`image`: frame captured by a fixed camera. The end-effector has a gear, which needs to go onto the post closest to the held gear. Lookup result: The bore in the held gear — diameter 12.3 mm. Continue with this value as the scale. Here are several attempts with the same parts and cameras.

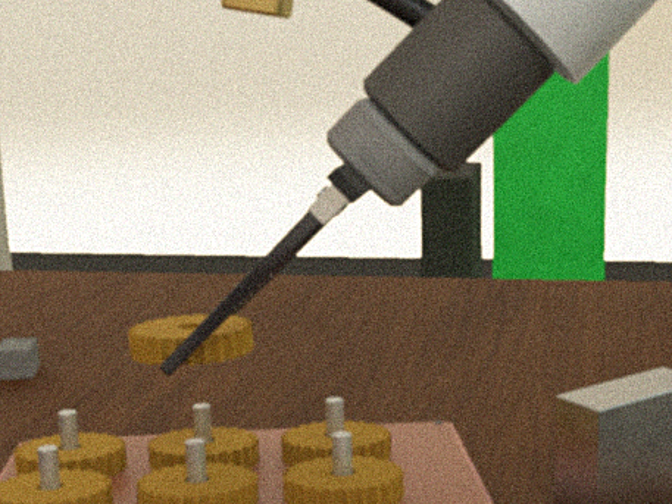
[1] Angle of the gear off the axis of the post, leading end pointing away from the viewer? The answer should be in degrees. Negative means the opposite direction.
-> 1
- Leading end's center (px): (192, 351)

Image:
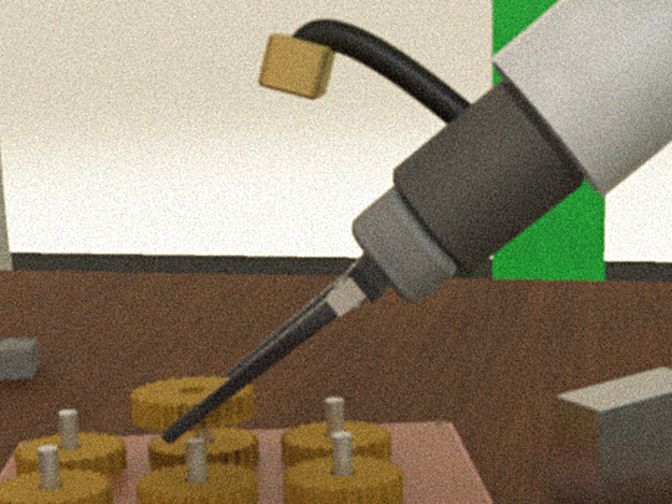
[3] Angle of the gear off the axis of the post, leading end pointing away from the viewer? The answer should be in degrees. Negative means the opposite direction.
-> 0
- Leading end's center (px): (193, 415)

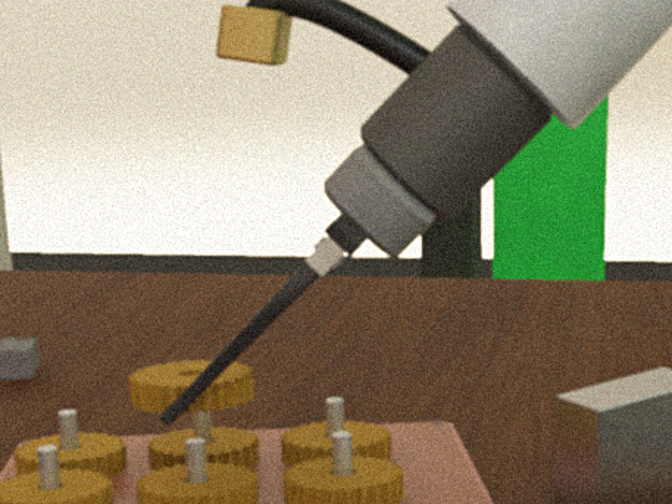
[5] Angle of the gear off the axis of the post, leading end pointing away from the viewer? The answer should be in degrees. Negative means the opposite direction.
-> 0
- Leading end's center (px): (192, 398)

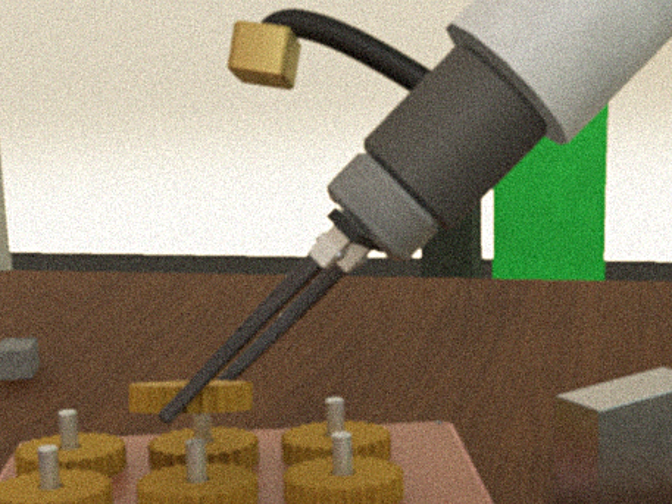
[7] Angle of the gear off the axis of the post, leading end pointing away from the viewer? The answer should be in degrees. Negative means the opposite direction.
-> -10
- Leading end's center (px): (191, 409)

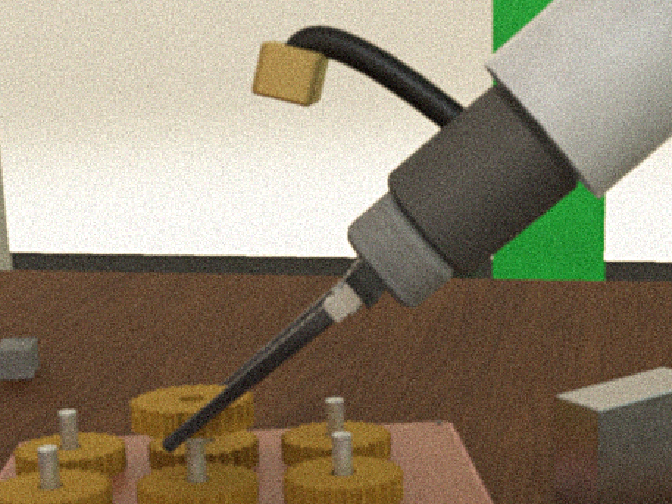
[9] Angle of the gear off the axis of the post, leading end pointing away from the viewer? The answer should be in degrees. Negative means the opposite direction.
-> 0
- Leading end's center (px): (193, 424)
